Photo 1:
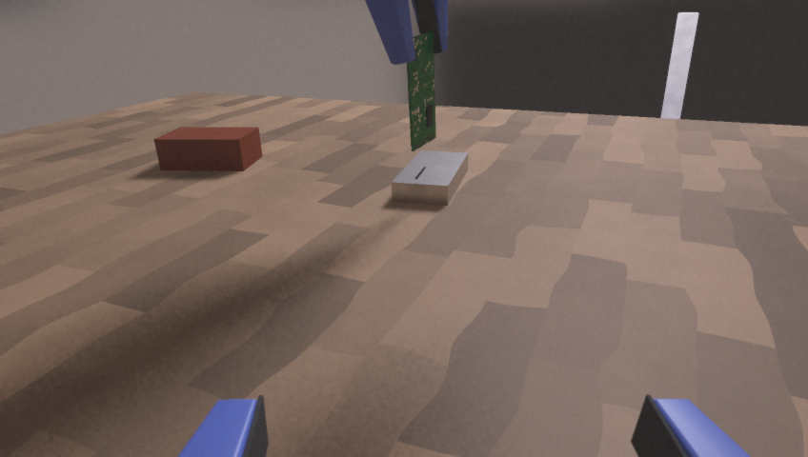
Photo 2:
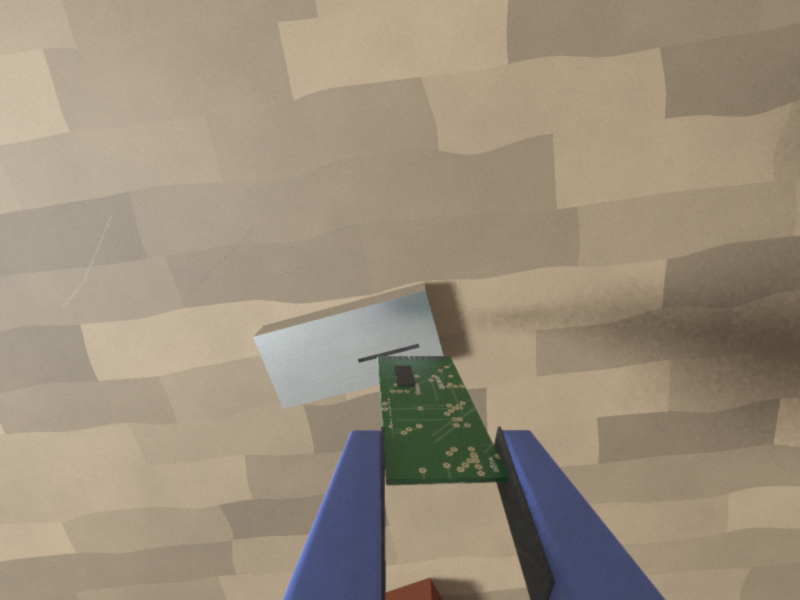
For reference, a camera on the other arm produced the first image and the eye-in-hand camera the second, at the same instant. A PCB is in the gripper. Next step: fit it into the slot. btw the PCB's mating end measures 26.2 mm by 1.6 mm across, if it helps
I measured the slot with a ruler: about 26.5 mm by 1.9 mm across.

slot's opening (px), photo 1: [420, 172]
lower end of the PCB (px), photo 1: [423, 144]
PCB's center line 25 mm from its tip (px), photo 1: [422, 103]
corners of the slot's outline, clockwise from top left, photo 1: [424, 166], [426, 166], [416, 179], [414, 179]
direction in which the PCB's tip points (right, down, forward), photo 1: [0.05, 0.88, 0.48]
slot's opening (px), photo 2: [388, 353]
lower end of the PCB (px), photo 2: [414, 357]
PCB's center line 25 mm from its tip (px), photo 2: [423, 392]
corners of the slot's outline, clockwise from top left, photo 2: [357, 359], [418, 343], [419, 347], [358, 363]
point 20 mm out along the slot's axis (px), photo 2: [386, 376]
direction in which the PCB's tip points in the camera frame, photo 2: [-0.08, -0.28, 0.96]
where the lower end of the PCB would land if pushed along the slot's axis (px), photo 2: [412, 334]
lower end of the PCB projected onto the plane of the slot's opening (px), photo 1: [424, 179]
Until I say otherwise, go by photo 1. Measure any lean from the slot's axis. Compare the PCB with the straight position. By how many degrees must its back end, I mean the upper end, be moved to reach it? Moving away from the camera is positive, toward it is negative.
+5°
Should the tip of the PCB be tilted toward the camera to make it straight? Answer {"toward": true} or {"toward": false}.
{"toward": true}
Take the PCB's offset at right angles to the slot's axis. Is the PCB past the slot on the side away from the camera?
No
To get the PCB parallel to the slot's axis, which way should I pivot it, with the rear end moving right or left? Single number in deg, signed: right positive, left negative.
+1
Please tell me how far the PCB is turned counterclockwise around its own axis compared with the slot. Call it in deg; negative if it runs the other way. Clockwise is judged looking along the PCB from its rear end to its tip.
-18
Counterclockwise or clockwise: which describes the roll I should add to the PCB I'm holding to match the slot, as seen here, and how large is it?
Counterclockwise, 18°.
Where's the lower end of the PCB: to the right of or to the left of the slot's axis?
right
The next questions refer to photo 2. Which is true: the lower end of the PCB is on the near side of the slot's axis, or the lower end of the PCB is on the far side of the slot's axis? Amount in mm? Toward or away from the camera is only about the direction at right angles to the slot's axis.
near side, 8.6 mm
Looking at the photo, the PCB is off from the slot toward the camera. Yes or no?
Yes
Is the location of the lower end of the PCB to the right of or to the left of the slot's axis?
right
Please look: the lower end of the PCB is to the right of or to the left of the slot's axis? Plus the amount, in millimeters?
right, 9.9 mm
